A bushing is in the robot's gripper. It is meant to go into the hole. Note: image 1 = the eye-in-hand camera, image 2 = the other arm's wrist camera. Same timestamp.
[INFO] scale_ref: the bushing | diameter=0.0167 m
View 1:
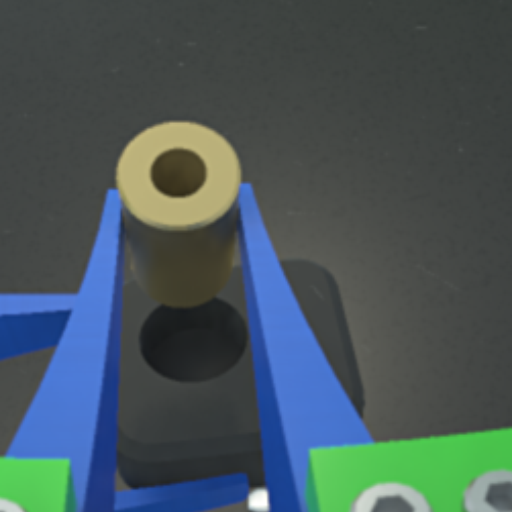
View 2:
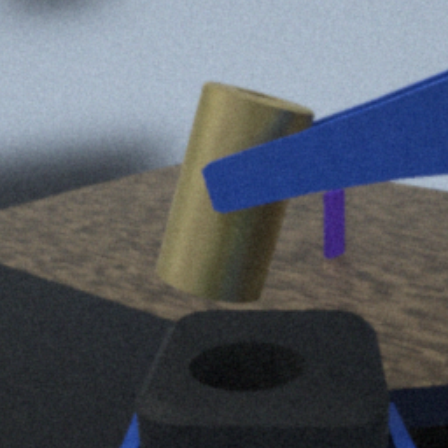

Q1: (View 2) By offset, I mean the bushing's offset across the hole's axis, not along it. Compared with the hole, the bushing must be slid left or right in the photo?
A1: Right
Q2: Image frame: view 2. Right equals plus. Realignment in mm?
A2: 5.4 mm
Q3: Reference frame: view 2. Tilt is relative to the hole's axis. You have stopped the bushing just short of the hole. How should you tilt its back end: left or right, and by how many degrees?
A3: Left, 18°
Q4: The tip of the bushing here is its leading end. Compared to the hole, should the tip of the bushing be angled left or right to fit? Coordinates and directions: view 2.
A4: Right.
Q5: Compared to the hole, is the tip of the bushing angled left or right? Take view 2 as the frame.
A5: Left.
